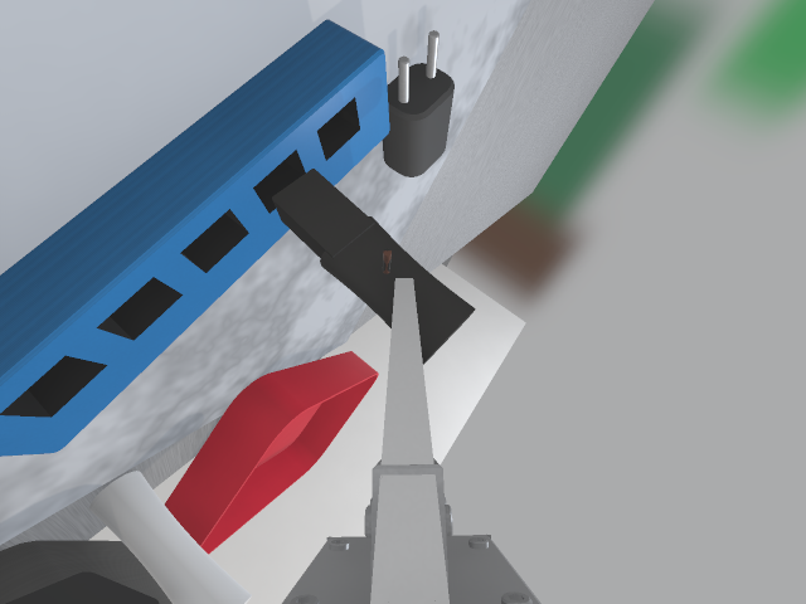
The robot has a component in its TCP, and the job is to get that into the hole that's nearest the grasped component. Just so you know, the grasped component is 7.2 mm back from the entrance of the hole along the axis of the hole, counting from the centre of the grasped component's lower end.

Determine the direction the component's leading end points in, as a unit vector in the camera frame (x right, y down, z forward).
[-0.72, -0.67, 0.19]
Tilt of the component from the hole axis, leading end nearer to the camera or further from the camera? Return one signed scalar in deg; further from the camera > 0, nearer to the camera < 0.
-1.2
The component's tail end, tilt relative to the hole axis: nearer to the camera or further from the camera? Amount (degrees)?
1.2° further
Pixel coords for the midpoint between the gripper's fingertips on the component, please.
(404, 289)
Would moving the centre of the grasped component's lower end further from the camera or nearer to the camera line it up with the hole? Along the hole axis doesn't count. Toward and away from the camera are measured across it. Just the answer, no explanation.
Further
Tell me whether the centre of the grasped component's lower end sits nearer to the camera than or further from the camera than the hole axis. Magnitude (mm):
1.7 mm nearer
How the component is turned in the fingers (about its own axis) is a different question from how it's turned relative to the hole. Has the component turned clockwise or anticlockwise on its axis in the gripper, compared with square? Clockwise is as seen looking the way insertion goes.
Clockwise
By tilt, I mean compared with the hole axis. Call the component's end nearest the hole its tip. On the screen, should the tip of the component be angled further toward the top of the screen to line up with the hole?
No
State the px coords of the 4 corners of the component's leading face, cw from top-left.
(271, 197), (312, 168), (317, 191), (280, 218)
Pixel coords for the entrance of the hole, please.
(282, 182)
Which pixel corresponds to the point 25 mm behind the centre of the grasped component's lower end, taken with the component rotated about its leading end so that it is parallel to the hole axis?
(360, 240)
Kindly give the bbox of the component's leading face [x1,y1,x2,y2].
[271, 168, 317, 218]
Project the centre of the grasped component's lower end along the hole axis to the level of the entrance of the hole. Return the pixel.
(278, 181)
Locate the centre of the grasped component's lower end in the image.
(296, 194)
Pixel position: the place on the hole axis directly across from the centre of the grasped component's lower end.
(299, 195)
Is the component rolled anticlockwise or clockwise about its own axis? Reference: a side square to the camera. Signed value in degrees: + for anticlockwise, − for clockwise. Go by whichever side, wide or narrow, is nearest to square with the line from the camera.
-18.9
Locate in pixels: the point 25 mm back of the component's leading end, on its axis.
(355, 248)
